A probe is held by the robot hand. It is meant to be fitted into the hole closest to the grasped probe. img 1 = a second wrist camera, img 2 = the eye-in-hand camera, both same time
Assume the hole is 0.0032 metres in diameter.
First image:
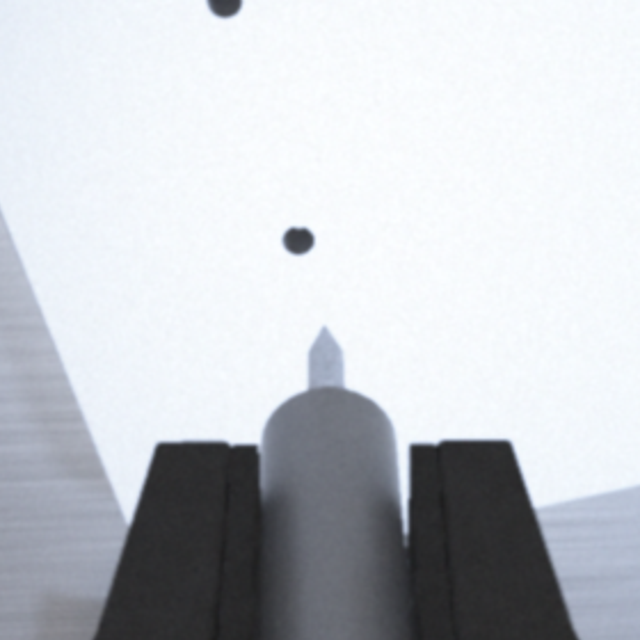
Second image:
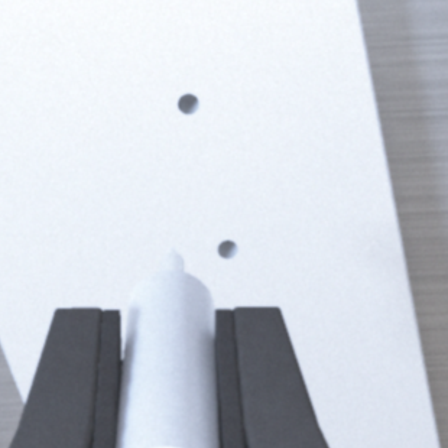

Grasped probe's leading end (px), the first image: (324, 326)
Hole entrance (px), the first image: (298, 240)
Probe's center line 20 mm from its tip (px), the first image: (329, 474)
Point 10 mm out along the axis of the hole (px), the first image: (297, 293)
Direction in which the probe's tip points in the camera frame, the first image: [-0.04, -0.61, 0.79]
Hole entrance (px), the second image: (188, 104)
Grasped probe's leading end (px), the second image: (172, 247)
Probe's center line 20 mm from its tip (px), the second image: (170, 324)
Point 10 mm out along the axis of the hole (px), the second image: (189, 130)
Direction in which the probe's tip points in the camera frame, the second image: [0.00, -0.52, 0.85]
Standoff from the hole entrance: 29.6 mm
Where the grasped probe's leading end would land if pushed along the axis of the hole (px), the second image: (171, 156)
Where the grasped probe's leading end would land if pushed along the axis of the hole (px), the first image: (324, 162)

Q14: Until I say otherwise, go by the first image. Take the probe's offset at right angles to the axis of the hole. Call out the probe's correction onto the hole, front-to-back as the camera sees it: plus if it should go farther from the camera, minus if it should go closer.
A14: +7.8 mm

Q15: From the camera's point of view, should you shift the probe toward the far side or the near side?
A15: The far side

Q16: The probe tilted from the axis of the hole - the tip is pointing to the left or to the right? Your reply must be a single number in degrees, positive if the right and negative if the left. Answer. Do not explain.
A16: -1

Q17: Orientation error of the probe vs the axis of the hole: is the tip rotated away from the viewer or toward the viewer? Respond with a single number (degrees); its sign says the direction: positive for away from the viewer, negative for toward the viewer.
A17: -1

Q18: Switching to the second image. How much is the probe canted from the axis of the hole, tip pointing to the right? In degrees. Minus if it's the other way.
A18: +1

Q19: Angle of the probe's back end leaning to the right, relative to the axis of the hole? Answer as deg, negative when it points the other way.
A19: -1
